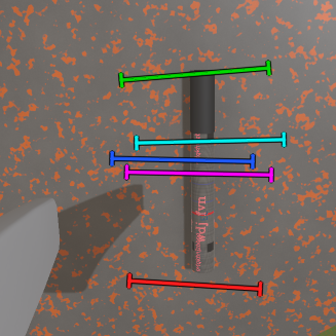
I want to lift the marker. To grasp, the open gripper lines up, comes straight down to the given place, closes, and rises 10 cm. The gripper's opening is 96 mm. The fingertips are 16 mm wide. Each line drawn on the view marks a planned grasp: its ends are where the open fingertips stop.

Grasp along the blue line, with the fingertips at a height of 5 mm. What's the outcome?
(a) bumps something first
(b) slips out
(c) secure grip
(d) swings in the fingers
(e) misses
c
